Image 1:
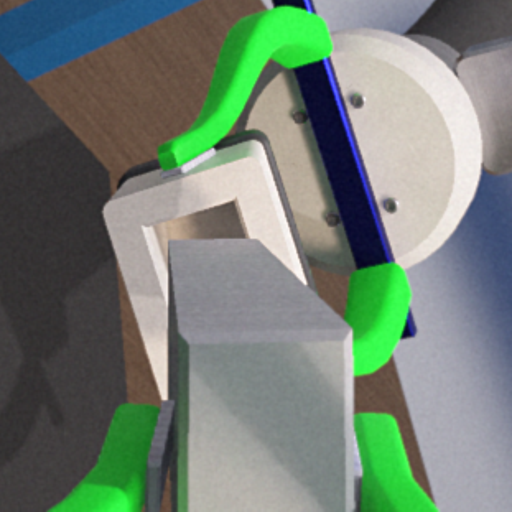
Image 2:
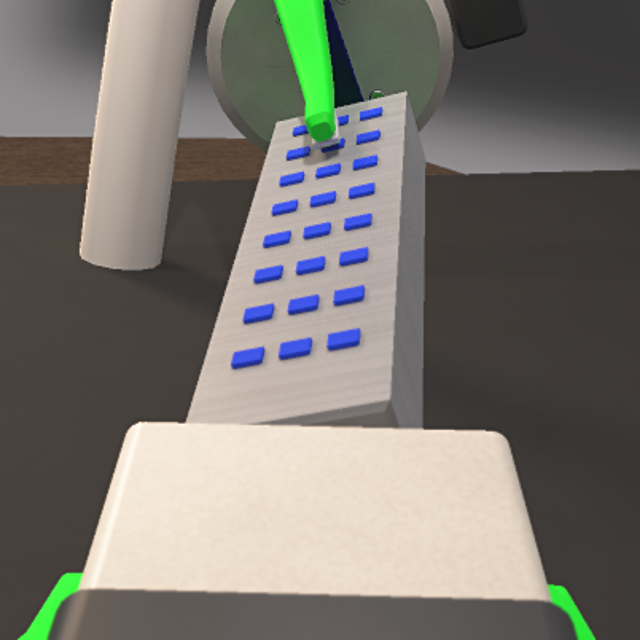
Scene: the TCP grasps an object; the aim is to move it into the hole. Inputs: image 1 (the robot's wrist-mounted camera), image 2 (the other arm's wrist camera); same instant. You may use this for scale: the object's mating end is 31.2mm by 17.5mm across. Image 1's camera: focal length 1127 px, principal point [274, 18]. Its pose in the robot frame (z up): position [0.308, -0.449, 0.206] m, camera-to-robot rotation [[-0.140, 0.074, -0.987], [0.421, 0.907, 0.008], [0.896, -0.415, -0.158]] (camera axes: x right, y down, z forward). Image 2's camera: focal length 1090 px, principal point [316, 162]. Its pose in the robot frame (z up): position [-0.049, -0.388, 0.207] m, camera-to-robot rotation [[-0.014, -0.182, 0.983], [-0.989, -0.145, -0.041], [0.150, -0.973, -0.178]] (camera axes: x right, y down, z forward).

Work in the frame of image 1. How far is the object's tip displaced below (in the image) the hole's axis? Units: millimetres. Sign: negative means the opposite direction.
2.1
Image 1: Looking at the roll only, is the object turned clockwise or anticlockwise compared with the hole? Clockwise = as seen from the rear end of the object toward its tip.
Clockwise
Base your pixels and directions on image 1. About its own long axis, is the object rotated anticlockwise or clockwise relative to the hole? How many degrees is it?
Clockwise, 18 degrees
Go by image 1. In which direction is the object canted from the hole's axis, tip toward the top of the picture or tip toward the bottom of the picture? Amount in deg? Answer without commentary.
Down, 7 degrees
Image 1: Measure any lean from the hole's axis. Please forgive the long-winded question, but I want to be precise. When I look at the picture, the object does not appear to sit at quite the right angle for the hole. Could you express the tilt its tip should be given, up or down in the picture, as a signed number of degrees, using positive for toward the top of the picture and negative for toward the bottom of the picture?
+7°
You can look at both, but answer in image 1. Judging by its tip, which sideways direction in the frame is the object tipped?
Left
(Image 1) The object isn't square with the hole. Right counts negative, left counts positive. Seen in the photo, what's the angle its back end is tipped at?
-6°
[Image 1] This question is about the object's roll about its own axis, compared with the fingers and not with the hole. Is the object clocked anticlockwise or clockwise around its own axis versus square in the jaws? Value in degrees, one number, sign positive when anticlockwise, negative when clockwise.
3
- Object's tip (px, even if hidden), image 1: [212, 319]
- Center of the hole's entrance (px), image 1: [214, 289]
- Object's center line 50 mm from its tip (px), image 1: [228, 371]
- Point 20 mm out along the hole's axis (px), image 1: [208, 315]
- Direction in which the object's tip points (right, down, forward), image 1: [-0.10, 0.11, 0.99]
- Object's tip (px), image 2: [301, 469]
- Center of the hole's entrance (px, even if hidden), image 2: [314, 541]
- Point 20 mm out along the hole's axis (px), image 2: [316, 452]
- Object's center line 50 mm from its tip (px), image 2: [329, 280]
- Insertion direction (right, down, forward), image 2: [-0.01, 0.33, -0.94]
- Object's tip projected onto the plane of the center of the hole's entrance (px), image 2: [298, 541]
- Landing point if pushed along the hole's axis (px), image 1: [216, 299]
